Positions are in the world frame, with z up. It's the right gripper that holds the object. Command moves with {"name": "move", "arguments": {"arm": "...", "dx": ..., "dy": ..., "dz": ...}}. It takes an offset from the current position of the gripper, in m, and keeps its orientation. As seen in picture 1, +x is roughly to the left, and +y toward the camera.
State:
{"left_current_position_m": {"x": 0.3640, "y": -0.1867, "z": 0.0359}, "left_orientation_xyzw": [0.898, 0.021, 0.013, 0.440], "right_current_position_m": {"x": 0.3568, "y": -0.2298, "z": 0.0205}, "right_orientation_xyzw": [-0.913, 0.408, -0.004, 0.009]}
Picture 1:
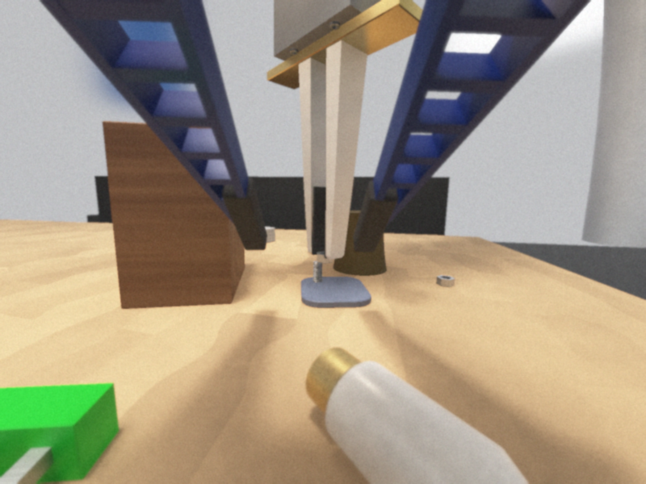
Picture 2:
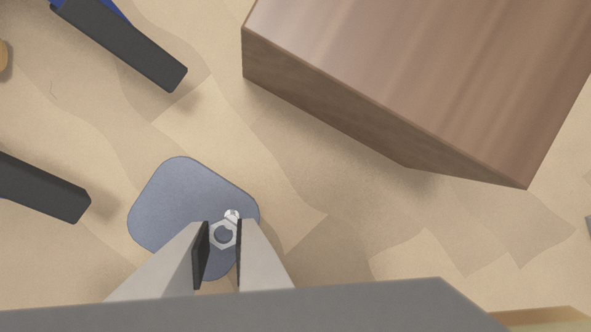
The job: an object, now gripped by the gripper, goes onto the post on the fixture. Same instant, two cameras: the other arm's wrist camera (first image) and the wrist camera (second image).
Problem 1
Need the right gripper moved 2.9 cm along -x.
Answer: {"name": "move", "arguments": {"arm": "right", "dx": -0.0290, "dy": 0.0000, "dz": 0.0000}}
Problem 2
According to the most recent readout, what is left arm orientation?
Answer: [0.898, 0.021, 0.013, 0.440]
